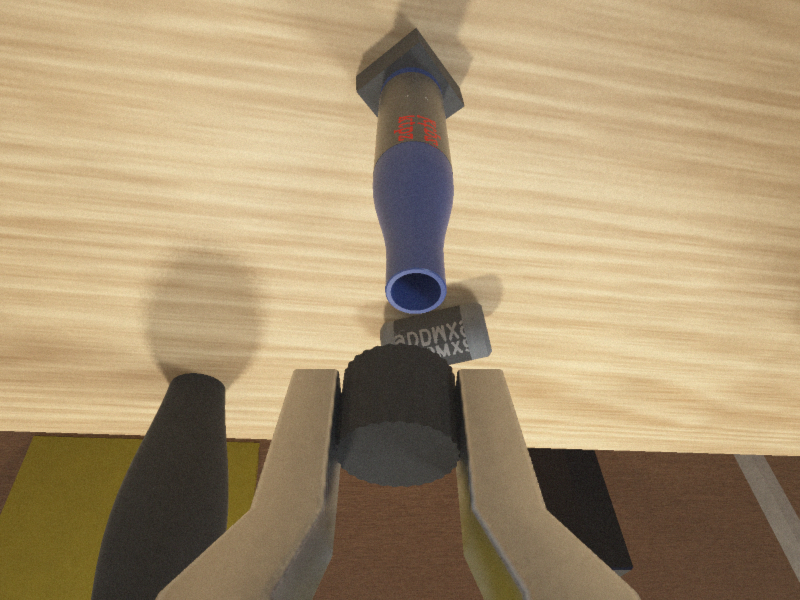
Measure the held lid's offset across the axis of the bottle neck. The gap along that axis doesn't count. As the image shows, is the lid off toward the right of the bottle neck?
No
